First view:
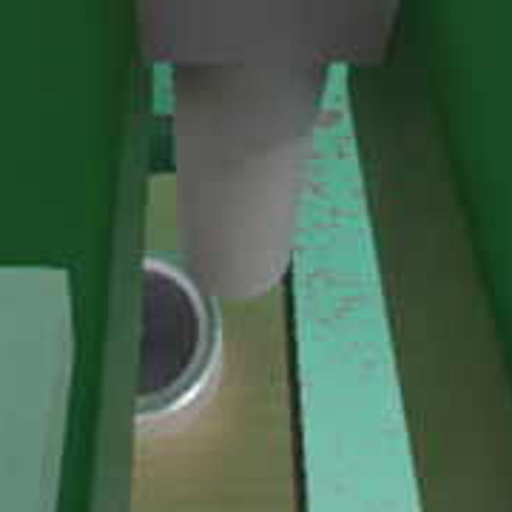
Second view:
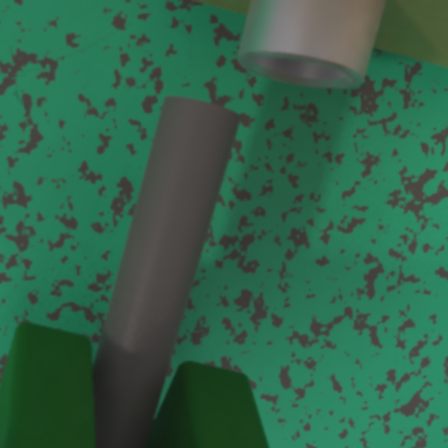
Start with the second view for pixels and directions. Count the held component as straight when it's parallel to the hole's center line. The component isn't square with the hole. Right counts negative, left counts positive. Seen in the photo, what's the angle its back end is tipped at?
2.3°
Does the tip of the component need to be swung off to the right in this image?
No.
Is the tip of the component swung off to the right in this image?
Yes.
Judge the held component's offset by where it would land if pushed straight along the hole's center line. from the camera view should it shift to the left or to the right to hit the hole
to the right
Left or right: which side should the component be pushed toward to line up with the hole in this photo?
right
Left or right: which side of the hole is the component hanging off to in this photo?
left
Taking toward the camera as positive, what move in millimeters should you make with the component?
3.5 mm
